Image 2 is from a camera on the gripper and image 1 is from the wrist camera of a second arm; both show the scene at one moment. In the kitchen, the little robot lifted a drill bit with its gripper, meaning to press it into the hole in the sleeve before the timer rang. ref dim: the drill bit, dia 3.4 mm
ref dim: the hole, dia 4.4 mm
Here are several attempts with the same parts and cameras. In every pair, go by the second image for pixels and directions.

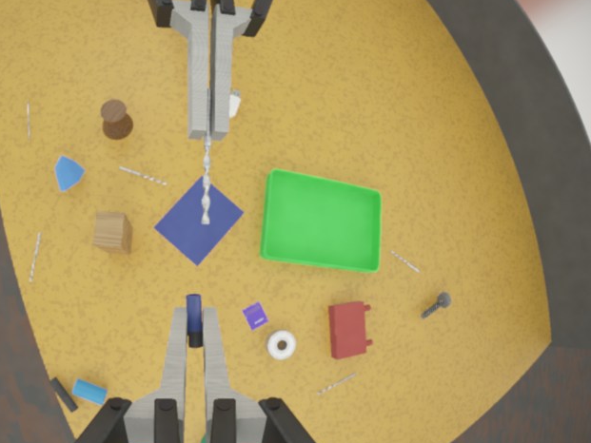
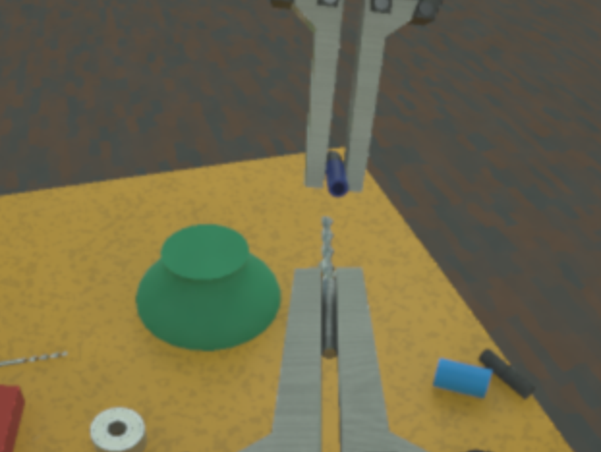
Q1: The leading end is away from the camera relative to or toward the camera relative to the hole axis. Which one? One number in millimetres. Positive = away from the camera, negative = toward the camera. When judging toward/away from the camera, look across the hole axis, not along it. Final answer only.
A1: -7
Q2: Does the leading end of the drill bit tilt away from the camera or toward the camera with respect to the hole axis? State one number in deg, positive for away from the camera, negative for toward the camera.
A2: 2
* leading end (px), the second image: (327, 219)
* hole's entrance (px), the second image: (338, 188)
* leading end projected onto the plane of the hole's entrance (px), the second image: (320, 173)

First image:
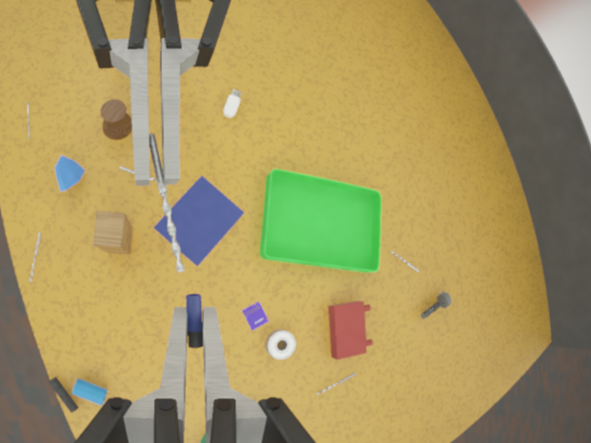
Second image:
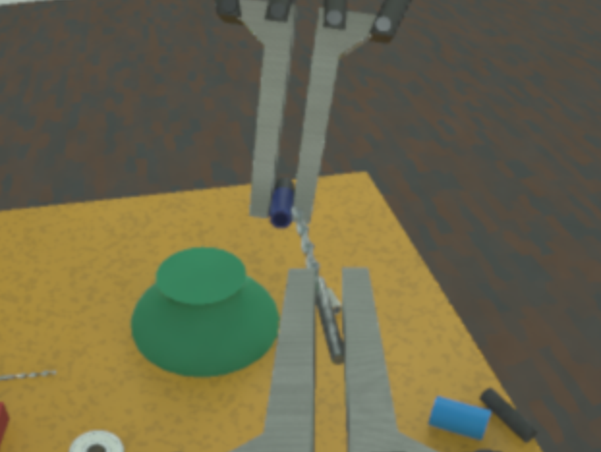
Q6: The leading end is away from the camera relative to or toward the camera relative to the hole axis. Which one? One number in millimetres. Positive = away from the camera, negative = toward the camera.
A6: -10
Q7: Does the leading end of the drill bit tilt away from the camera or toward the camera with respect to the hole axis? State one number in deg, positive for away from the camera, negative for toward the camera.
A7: -4
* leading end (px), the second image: (297, 209)
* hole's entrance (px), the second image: (280, 219)
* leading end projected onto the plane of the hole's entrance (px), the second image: (299, 192)

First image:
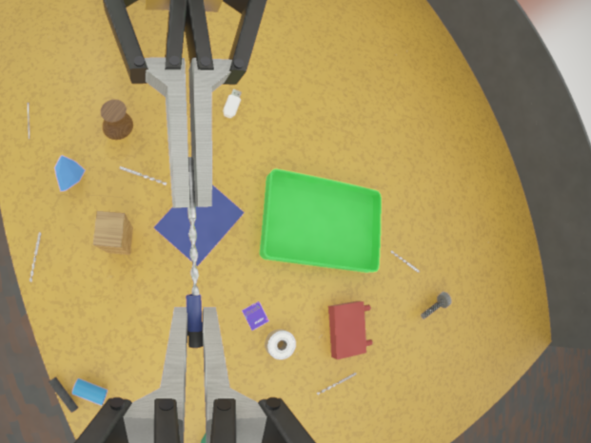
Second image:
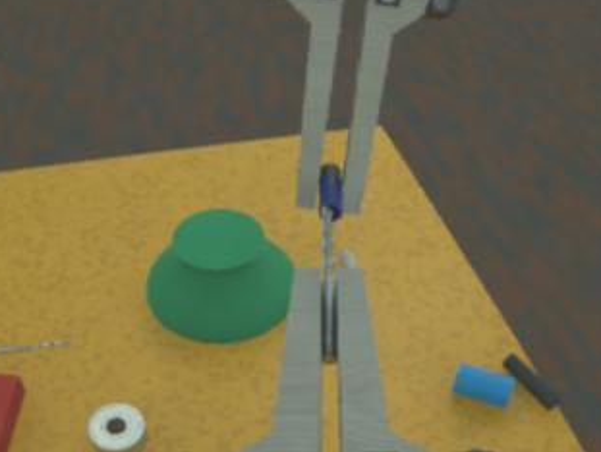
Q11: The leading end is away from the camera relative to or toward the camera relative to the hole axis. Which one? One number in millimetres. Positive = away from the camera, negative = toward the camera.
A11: -1
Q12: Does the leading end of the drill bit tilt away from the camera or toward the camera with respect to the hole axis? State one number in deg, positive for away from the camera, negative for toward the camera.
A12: 0
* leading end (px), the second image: (327, 209)
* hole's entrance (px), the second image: (330, 212)
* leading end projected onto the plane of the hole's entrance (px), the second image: (327, 209)

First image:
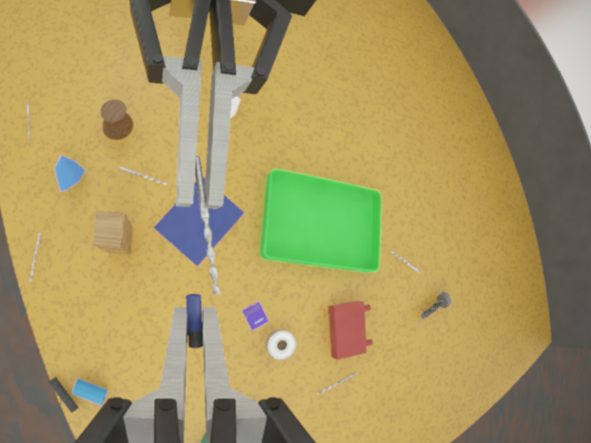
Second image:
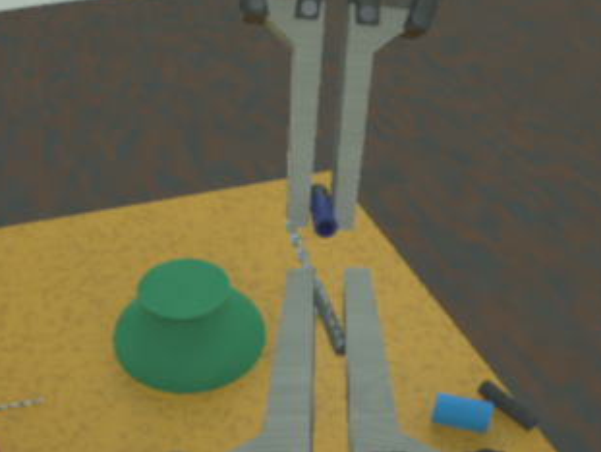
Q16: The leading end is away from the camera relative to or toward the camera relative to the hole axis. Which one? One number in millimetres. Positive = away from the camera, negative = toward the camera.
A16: -4
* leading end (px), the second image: (290, 222)
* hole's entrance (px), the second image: (325, 228)
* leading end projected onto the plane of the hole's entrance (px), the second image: (289, 222)
